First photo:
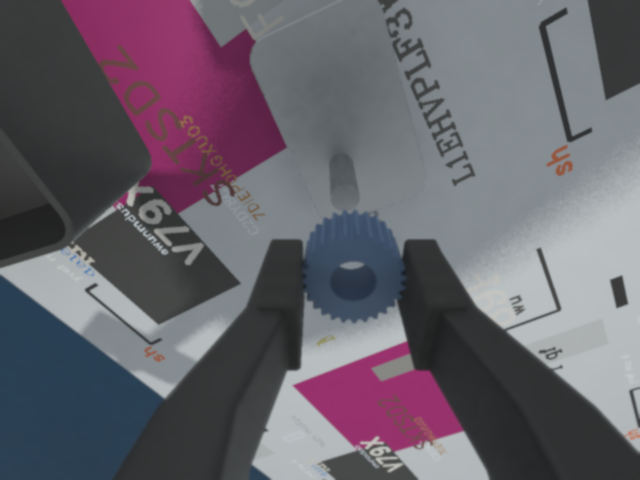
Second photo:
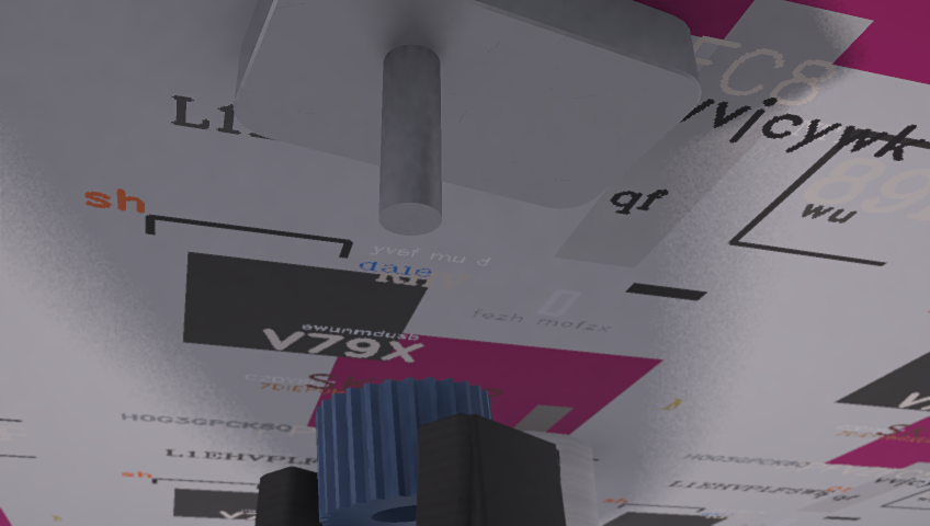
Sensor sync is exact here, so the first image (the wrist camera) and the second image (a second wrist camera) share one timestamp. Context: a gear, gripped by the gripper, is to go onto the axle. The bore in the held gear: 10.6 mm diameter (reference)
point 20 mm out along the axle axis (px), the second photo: [409, 338]
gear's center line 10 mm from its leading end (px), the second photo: [409, 479]

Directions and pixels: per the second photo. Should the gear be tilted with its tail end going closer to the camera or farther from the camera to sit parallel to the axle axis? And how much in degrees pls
closer, 2°

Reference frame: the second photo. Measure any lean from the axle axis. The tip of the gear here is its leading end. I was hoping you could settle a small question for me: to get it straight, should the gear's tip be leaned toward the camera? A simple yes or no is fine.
No
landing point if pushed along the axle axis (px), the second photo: [405, 217]

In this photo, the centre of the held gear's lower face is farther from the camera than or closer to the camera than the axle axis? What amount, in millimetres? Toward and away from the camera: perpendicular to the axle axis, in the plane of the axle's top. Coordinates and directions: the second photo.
closer, 0.6 mm
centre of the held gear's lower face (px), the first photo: [351, 251]
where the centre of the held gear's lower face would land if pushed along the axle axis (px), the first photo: [345, 200]
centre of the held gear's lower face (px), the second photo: [403, 406]
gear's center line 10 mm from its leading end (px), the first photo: [352, 271]
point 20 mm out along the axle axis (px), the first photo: [348, 228]

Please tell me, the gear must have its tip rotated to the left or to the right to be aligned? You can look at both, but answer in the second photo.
To the right.

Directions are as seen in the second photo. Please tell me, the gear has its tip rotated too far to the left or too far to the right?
Too far to the left.

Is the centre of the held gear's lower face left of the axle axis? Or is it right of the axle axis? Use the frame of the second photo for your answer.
left

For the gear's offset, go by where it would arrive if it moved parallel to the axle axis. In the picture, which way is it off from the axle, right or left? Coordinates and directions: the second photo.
left
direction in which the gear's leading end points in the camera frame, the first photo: [0.04, -0.45, 0.89]
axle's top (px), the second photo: [410, 219]
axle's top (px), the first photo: [345, 198]

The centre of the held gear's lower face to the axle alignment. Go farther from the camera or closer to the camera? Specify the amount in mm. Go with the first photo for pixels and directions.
closer, 0.9 mm

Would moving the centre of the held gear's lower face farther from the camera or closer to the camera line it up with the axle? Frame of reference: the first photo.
closer
